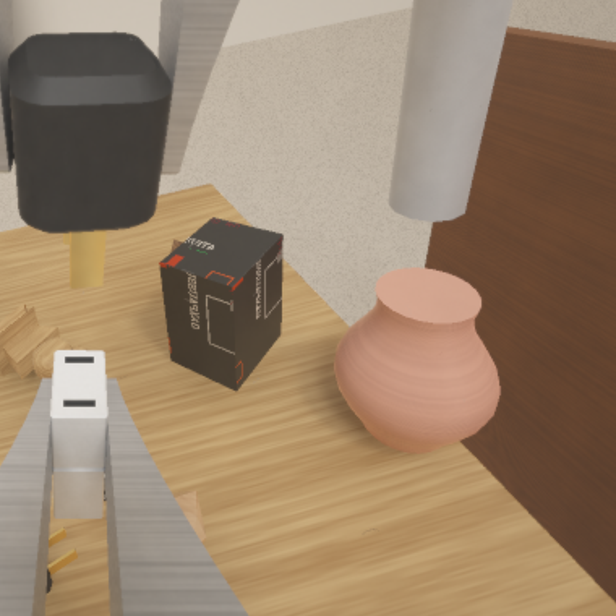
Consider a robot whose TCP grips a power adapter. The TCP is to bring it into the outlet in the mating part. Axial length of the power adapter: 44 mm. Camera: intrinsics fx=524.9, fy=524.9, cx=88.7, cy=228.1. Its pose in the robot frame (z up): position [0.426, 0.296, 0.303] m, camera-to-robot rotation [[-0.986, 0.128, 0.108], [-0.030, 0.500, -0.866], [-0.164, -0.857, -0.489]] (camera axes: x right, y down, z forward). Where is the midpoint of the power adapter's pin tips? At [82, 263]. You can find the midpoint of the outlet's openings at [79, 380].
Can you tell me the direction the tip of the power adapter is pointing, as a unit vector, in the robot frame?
[0.20, -0.17, -0.97]

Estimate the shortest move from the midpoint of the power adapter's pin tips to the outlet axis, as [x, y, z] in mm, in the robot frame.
[0.2, 4.9, 0.0]

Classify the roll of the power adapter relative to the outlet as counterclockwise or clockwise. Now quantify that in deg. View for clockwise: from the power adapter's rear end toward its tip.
7 degrees counterclockwise

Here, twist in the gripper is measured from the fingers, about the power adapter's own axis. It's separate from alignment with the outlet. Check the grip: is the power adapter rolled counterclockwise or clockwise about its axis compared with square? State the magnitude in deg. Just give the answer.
7 degrees counterclockwise

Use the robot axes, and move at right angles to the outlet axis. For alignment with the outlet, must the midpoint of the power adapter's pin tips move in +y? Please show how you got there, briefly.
Move right ≈ -0.3 mm, along [-0.98, -0.04, -0.18]
Move away from the camera ≈ -4.9 mm, along [0.04, -1.00, 0.01]
y: -0.3 × -0.04 + -4.9 × -1.0 = 4.9 mm
Answer: Yes

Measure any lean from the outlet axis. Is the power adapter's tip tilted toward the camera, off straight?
No.

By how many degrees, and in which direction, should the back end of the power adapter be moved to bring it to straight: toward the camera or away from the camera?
10°, away from the camera

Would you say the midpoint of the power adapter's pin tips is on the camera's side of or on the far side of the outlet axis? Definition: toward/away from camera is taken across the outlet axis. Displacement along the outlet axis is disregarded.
Far side

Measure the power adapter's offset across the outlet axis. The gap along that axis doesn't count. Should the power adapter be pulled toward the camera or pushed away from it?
pulled

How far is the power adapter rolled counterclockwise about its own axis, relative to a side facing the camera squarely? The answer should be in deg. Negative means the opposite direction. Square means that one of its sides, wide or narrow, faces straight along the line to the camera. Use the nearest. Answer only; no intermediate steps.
8

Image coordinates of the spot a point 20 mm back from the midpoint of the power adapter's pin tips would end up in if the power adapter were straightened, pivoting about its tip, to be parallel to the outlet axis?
[82, 173]

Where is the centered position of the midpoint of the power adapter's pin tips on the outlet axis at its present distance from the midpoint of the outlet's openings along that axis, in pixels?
[80, 277]
